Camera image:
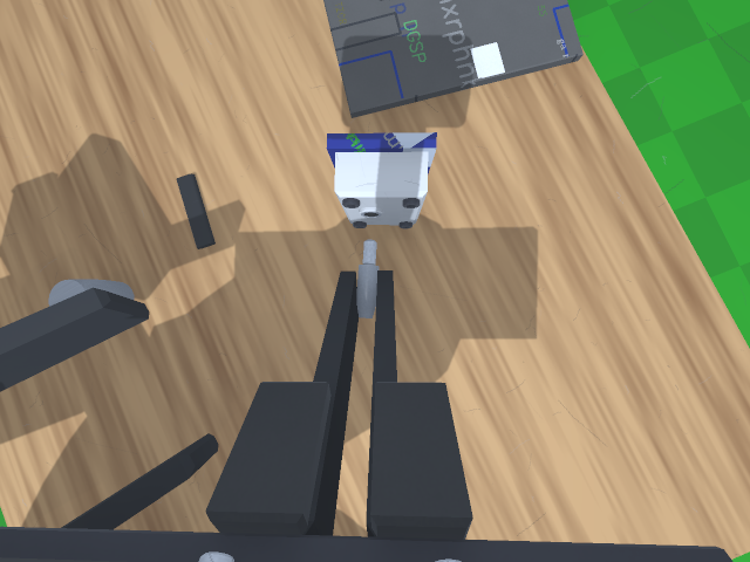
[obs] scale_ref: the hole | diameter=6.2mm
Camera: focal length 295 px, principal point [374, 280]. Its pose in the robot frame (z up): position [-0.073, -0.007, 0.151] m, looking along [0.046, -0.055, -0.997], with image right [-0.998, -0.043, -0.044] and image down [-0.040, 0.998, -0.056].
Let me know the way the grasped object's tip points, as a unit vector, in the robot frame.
[-0.02, -1.00, -0.01]
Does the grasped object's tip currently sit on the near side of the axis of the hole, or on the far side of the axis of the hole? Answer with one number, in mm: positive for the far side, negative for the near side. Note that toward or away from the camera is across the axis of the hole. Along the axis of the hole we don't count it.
2.6
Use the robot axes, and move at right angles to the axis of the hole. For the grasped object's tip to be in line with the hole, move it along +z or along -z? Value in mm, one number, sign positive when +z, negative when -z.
2.5
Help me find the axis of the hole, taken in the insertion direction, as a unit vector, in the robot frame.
[0.03, -1.00, 0.00]
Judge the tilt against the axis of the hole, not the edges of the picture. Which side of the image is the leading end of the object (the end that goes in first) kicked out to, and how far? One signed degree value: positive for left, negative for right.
-3°
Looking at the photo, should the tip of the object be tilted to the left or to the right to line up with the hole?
To the left.
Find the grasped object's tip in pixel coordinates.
[370, 240]
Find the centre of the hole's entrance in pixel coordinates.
[371, 214]
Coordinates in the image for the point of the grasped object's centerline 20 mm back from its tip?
[367, 286]
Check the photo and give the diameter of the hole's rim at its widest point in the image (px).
15
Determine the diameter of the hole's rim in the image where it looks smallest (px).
4
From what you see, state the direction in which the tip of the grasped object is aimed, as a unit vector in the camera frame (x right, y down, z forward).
[0.06, -1.00, 0.07]
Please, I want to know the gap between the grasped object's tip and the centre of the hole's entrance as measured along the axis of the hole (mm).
10.6
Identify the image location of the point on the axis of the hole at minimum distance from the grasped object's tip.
[370, 239]
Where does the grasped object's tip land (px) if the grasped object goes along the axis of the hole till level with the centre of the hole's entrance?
[370, 216]
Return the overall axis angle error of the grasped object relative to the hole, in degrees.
3
